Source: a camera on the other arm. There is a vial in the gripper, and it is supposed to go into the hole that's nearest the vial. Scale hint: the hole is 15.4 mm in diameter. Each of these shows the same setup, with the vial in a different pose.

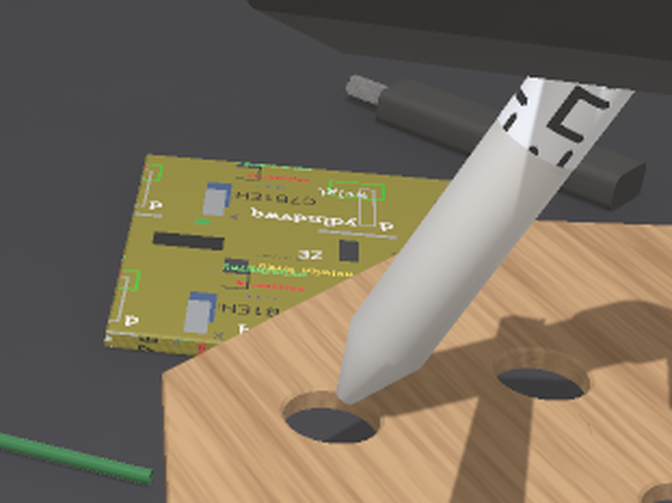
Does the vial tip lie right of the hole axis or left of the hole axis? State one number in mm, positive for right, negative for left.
2

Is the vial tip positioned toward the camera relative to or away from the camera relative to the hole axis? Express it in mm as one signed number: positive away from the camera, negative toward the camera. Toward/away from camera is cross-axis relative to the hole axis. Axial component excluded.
4

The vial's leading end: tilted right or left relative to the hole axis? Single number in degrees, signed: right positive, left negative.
-25
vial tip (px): (344, 397)
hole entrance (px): (332, 414)
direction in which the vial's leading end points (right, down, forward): [-0.44, 0.73, 0.52]

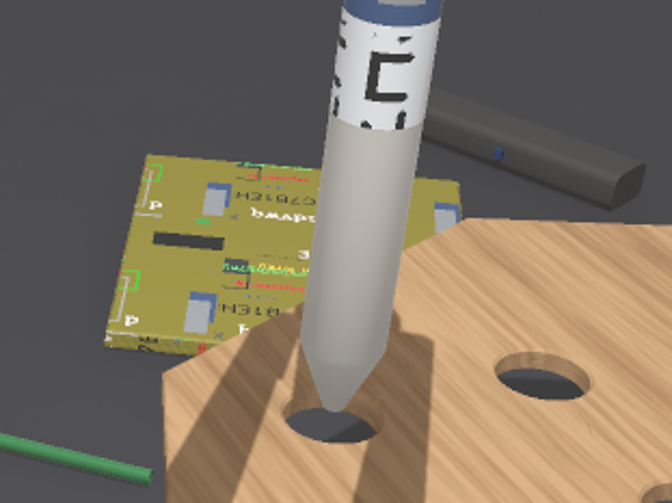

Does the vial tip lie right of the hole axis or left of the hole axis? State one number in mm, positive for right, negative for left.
0

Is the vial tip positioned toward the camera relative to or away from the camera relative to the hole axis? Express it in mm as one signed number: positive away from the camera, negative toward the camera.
0

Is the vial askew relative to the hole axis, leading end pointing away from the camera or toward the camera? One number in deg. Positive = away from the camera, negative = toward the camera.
0

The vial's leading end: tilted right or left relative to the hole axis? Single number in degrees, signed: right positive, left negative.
0
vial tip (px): (333, 406)
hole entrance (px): (332, 414)
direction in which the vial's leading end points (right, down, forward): [-0.01, 0.83, 0.56]

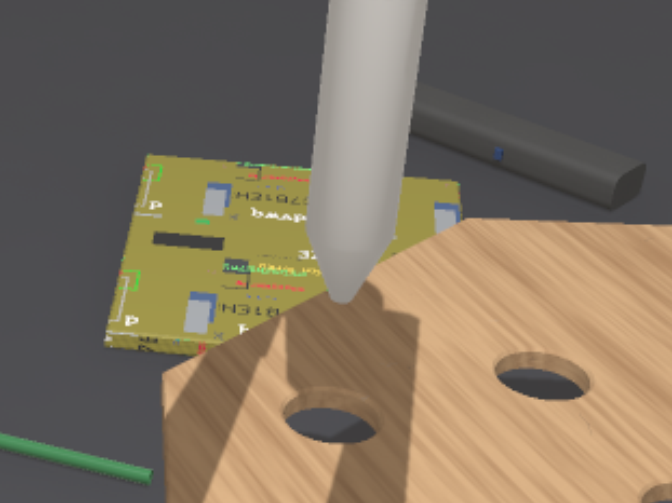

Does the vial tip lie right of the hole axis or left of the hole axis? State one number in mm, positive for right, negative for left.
-1

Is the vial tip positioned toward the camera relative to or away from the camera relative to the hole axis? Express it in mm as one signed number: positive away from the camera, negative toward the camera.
2

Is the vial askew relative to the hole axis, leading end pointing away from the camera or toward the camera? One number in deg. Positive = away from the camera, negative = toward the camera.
1

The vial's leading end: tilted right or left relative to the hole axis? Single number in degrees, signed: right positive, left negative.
1
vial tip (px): (341, 297)
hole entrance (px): (332, 414)
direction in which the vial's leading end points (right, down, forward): [0.01, 0.82, 0.57]

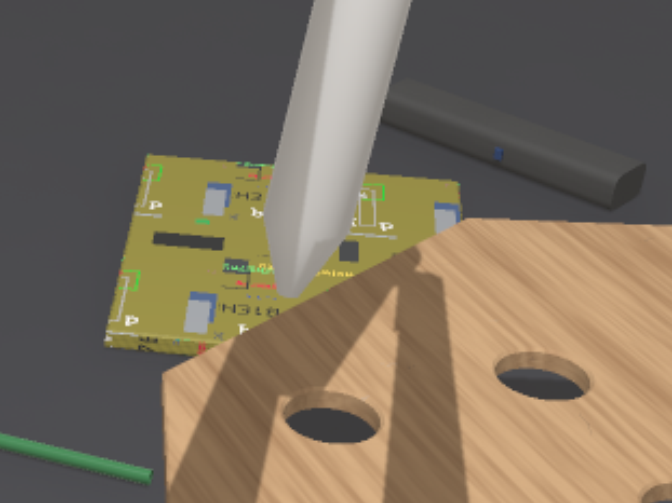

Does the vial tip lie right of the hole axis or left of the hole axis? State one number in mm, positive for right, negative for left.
-9

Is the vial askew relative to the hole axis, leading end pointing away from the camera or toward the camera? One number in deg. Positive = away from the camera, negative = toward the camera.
-10

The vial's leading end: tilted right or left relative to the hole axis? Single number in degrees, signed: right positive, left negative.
-6
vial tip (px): (287, 294)
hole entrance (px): (332, 414)
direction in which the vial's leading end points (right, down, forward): [-0.16, 0.89, 0.43]
